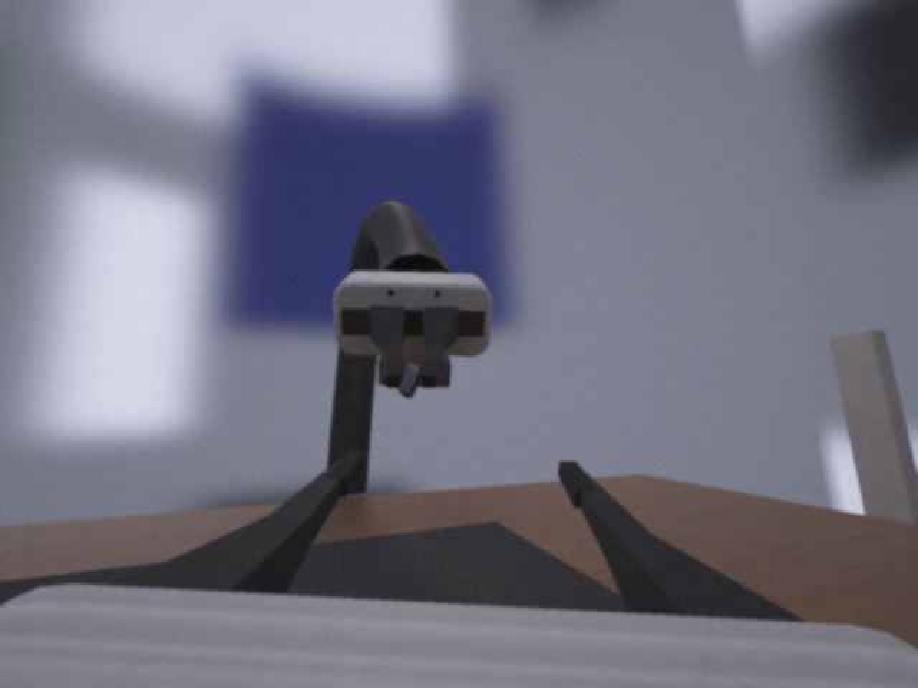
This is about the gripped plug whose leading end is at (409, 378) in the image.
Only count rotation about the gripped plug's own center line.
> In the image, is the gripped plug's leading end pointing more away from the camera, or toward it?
Toward
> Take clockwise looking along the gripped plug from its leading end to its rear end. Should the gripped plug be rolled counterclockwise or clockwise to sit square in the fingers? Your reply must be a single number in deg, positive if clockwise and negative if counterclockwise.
-23
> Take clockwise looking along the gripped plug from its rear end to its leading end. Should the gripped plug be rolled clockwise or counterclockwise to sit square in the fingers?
Clockwise
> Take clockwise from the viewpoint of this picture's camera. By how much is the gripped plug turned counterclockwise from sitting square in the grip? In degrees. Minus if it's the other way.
-23
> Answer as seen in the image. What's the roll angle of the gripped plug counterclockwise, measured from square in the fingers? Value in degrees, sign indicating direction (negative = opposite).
-23
